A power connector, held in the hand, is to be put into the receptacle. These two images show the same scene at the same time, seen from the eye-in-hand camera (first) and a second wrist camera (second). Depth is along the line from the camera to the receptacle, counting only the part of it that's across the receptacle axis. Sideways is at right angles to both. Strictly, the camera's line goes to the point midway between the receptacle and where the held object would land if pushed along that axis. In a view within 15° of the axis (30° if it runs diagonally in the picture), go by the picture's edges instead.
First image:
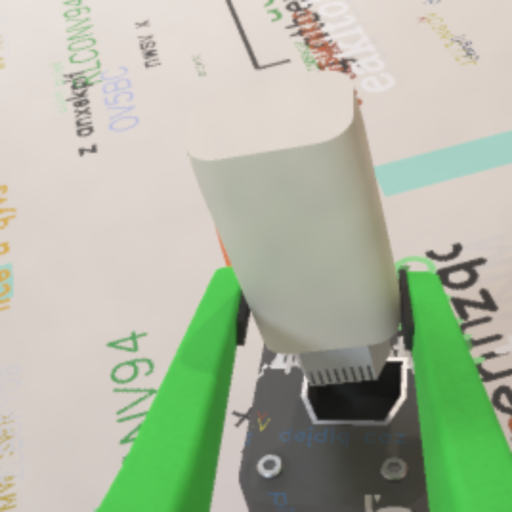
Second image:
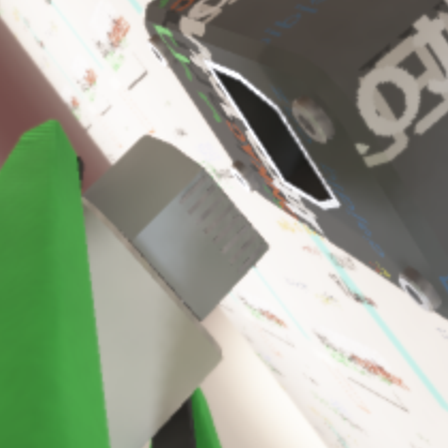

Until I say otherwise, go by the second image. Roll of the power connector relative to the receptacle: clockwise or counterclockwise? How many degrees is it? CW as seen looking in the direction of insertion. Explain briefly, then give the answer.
Across its tip, its midline runs from [166, 140] to [258, 248]
Matched to the receptacle, that would run from [168, 141] to [255, 246]
So it's rolled about 4° counterclockwise
Answer: counterclockwise, 4 degrees

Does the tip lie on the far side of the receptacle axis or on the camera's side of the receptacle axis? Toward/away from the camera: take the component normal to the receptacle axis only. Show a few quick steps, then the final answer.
The second image: tip at [213, 195], receptacle at [275, 138]
The first image: tip at [343, 353], receptacle at [353, 390]
Let g be the gap along the axis, d the offset away from the second image's camera, and s the offset downward in the second image
s ≈ 0.4 mm
In the second image it looks 8.4 mm out along the axis: 0.97 g + 0.22 d = 8.4
In the first image it looks 6.1 mm out along the axis: 0.64 g + 0.74 d - 0.22 s = 6.1
Solving: g = 8.4 mm, d = 1.1 mm
Answer: far side

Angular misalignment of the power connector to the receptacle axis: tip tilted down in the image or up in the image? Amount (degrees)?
up, 6 degrees

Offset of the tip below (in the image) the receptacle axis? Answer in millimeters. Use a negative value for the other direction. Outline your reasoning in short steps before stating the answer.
Tip at [213, 195], receptacle at [275, 138]
Gap along the axis ≈ 8.4 mm
Pushed straight in, it lands at [275, 143]
Its miss has a component of 3.8 px down in the image
Scale that way ≈ 10.06 px/mm
Offset = 3.8 / 10.06 = 0.4 mm
Answer: +0.4
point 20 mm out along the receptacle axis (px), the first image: [341, 307]
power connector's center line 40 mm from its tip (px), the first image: [285, 166]
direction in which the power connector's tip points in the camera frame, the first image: [0.23, 0.62, 0.75]
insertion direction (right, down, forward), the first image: [0.14, 0.68, 0.72]
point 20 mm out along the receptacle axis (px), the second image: [119, 266]
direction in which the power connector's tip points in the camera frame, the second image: [0.71, -0.66, 0.26]
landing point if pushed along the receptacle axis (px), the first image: [348, 385]

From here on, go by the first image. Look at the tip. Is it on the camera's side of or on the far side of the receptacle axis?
far side

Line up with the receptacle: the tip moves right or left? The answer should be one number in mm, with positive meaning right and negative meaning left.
+0.7

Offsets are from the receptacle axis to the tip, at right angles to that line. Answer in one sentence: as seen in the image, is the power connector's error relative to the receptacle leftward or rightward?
Its error is leftward.

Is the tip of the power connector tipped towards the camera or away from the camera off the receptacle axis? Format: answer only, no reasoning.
away
